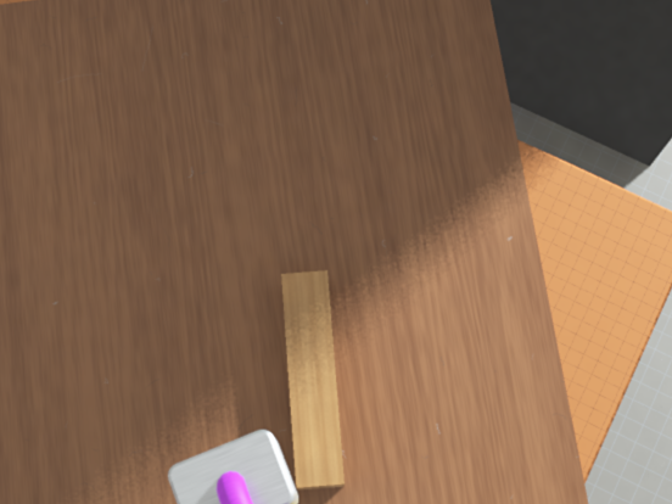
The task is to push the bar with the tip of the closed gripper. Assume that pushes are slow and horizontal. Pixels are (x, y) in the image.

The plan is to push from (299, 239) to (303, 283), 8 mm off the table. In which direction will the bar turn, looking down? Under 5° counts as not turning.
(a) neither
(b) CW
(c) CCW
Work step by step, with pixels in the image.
In the image, it goes mostly down.
The center of mass is at (312, 379).
The push's line passes through the center of mass.
Pushing down, through the center of mass, slides it with almost no turn.
Answer: a
